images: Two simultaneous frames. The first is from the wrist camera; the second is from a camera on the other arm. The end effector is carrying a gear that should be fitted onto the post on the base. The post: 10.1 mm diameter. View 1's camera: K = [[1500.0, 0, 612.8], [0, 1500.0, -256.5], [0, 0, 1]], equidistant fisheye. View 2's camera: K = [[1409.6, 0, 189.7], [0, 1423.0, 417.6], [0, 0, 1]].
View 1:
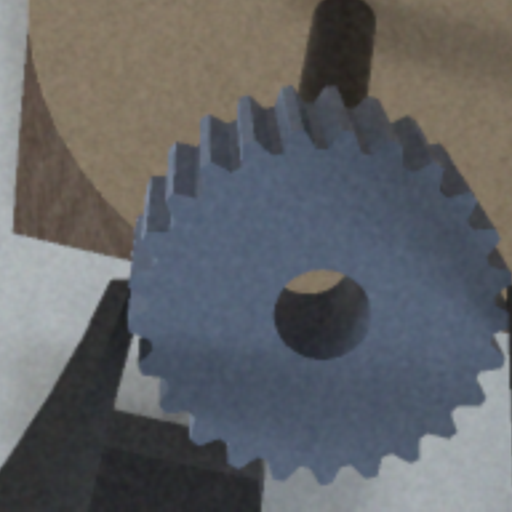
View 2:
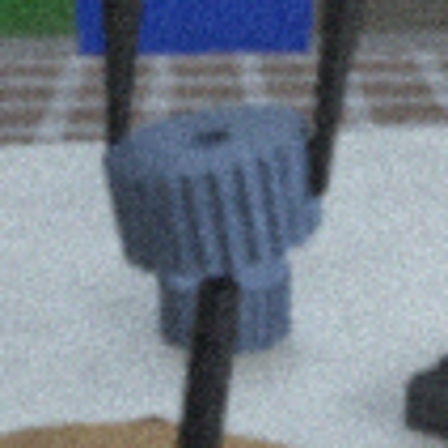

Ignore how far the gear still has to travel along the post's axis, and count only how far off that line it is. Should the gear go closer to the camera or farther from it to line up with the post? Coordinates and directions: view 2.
Farther
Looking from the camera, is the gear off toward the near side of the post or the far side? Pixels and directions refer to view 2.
Near side
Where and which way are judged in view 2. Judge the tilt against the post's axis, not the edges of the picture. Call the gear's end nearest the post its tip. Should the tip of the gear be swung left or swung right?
It should be swung left.
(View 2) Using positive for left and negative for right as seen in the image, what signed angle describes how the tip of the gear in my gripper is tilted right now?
-17.0°
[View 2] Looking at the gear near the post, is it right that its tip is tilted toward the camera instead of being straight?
No
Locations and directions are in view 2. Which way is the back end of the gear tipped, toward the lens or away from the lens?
Toward the lens
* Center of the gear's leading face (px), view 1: [308, 252]
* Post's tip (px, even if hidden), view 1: [314, 221]
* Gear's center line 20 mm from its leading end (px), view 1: [322, 313]
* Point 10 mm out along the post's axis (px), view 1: [307, 271]
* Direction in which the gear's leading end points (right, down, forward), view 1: [-0.27, -0.01, 0.96]
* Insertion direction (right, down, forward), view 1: [-0.08, -0.34, 0.94]
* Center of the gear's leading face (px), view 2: [222, 234]
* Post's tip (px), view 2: [221, 275]
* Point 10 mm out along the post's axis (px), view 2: [227, 227]
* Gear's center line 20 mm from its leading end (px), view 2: [204, 141]
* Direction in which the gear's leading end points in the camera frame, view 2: [0.18, 0.86, 0.48]
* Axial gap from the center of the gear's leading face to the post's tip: 8.7 mm
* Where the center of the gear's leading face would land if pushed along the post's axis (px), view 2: [216, 276]
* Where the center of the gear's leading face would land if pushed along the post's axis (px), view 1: [314, 209]
